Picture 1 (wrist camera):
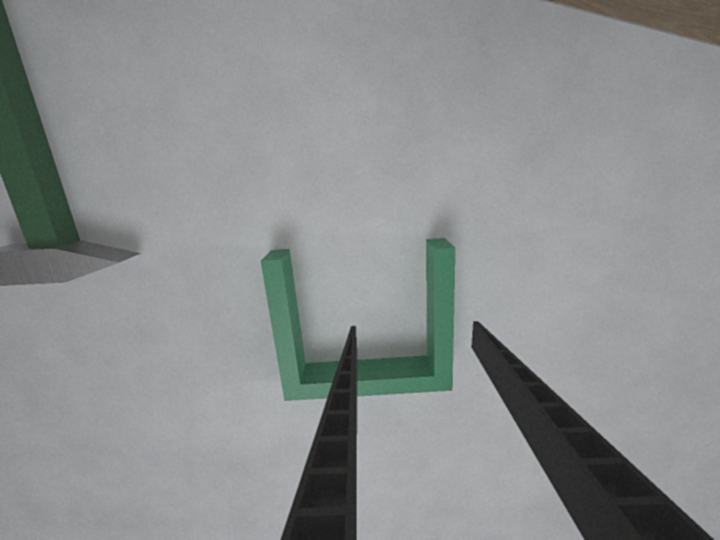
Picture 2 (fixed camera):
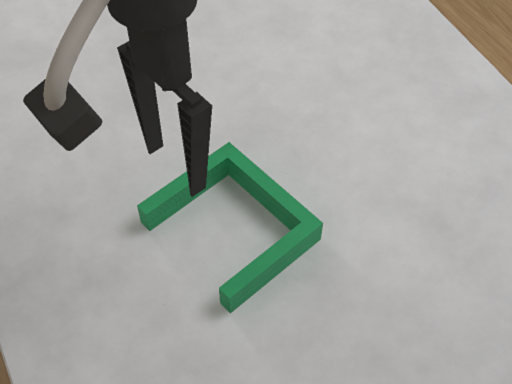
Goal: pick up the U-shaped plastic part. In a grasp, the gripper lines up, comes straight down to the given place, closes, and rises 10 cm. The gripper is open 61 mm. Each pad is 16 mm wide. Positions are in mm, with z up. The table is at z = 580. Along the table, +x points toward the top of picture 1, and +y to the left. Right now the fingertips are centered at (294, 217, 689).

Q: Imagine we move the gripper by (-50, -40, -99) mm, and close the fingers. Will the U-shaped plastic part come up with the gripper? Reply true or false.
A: true
